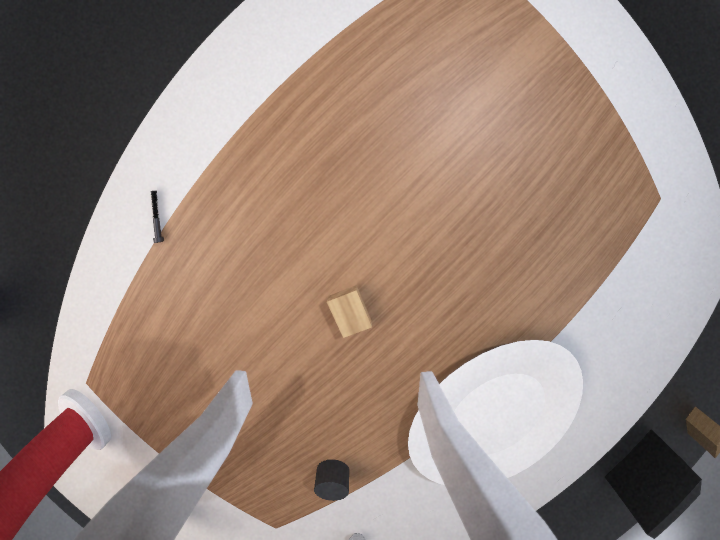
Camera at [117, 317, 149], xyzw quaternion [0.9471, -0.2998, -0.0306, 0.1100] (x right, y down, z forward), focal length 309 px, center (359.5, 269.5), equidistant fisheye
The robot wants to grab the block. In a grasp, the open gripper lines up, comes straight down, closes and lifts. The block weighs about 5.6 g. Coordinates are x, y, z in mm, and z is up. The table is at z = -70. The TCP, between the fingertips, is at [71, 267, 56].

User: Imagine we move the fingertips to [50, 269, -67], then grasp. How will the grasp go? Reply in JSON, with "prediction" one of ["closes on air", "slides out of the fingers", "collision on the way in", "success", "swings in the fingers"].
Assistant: {"prediction": "collision on the way in"}

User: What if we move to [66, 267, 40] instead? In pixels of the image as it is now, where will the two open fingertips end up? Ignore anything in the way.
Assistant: [251, 373] and [401, 374]

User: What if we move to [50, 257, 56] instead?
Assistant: [231, 425] and [384, 432]

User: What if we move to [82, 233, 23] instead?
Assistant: [332, 389] and [458, 384]

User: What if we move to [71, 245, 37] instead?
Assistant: [295, 400] and [436, 397]

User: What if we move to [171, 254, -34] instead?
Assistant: [436, 235] and [526, 237]

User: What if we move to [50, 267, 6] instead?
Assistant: [249, 353] and [366, 355]

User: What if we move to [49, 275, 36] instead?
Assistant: [219, 371] and [357, 376]

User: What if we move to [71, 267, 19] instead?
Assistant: [272, 345] and [405, 344]
